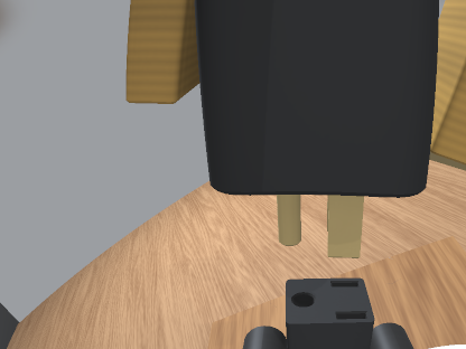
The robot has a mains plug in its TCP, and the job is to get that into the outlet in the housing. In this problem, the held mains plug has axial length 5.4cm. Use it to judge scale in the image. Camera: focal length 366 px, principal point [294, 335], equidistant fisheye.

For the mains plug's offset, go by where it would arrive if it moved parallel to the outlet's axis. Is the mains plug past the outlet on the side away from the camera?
No
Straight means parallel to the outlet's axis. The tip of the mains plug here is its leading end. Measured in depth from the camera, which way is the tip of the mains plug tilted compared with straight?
Toward the camera
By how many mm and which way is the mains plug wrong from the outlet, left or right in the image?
2.6 mm left
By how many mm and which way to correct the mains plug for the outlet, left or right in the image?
2.6 mm right
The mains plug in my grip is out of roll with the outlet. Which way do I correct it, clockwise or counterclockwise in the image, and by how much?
Counterclockwise, by 4°.
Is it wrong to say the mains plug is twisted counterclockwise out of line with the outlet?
Yes
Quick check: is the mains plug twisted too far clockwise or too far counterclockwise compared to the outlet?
clockwise
